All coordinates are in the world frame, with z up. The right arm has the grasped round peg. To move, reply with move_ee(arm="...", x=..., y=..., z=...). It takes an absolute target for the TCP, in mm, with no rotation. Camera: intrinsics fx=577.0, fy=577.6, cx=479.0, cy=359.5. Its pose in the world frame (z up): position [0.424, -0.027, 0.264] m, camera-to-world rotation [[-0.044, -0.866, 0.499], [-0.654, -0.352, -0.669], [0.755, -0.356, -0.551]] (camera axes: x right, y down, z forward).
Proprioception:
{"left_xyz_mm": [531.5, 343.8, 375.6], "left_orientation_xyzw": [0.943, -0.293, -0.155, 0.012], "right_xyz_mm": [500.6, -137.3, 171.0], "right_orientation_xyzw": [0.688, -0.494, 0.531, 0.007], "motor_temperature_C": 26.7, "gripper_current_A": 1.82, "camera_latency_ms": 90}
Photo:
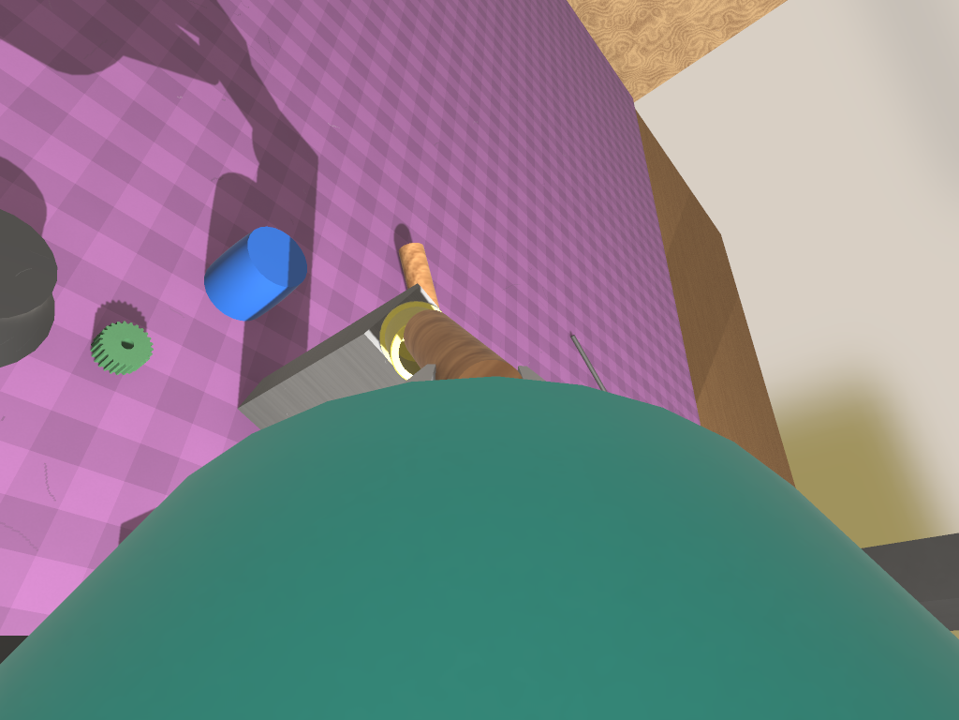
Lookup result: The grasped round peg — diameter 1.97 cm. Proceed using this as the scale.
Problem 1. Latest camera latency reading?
90 ms
